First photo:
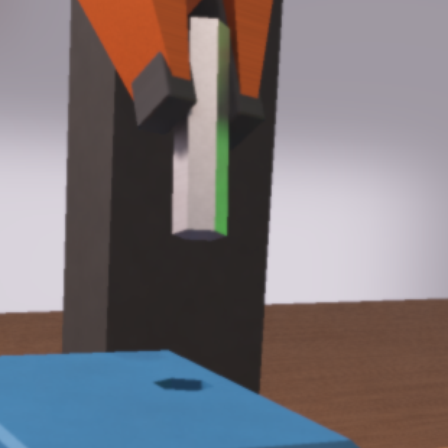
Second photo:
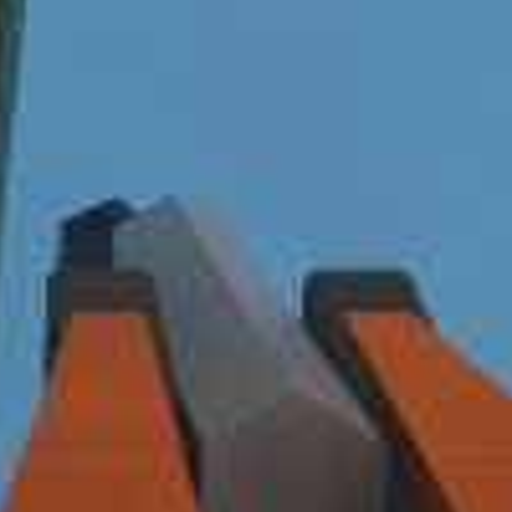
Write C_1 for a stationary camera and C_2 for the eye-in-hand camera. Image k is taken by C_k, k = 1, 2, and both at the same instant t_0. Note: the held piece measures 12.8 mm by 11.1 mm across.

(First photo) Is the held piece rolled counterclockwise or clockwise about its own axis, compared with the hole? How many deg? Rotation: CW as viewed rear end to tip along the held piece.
8 degrees counterclockwise

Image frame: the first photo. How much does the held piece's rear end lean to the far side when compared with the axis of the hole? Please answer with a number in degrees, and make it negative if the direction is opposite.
18

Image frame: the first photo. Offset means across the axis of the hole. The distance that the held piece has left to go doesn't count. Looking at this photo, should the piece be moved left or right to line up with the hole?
It should be moved left.

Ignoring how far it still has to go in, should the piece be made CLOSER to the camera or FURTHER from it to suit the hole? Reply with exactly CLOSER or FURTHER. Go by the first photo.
CLOSER

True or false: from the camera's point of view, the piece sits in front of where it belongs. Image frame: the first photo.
False

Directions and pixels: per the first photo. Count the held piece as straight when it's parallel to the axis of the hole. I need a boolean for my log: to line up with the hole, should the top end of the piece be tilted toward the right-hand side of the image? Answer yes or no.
yes

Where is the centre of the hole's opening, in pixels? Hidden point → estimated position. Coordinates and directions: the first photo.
(183,384)

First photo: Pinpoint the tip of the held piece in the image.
(199,234)

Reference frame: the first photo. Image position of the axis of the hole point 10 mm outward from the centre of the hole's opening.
(185,343)

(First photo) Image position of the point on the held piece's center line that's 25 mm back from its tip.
(201,132)

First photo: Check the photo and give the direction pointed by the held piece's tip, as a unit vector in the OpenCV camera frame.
[0.00, 0.99, -0.10]

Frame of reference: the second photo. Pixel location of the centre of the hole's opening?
(112,262)

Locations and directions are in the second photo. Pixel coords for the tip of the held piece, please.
(173,262)

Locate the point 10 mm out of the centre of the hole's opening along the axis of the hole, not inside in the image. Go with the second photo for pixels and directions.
(133,261)

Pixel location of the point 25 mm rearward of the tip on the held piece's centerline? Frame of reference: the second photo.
(219,353)

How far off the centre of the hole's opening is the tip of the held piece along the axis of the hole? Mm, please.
36.0 mm

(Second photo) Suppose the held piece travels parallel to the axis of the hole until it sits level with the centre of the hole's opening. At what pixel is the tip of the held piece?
(88,266)

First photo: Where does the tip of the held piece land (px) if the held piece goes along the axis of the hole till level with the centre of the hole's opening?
(192,383)

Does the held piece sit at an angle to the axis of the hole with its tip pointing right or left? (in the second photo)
right

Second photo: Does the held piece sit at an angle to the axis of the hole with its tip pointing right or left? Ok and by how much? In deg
8 degrees right
